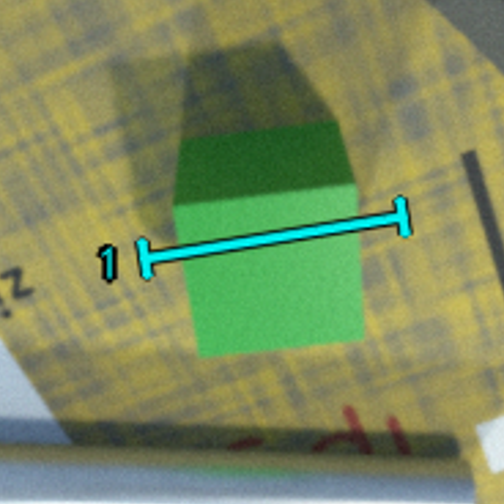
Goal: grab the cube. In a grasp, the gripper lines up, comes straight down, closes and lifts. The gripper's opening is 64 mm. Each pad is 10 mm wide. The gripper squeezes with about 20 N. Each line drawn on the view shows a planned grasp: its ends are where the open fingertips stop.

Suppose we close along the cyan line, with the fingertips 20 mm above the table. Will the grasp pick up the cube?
Yes.
